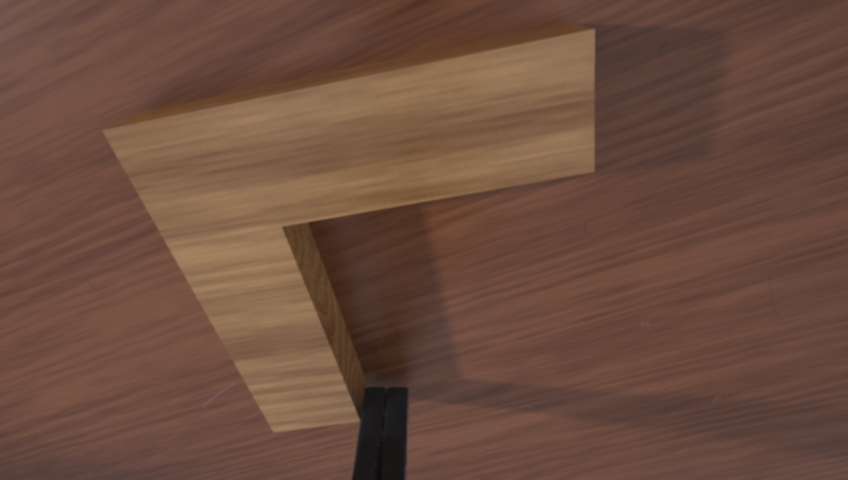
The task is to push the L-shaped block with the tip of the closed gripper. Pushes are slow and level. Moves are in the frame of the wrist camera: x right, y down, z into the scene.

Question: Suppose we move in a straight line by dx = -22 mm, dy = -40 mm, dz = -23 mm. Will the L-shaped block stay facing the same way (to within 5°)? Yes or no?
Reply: No

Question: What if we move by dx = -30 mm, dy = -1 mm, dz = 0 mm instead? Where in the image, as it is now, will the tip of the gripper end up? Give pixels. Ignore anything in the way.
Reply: (285, 394)
